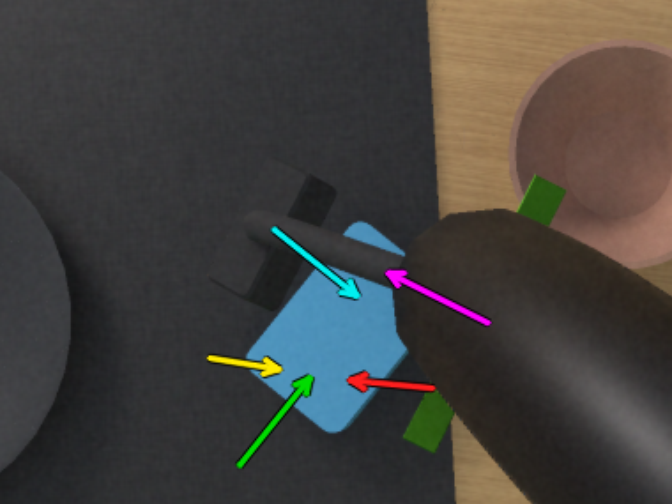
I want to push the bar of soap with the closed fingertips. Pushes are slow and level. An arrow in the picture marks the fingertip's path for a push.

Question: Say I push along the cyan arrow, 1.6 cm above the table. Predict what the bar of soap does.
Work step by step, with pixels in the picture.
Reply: The push goes from (274, 229) to (356, 295).
In the picture, it goes mostly right.
The center of mass is at (349, 328).
The push's line passes above the center of mass.
Pushing right, above the center of mass, turns it clockwise.
Answer: It slides, and turns clockwise by about 15° (seen from above).
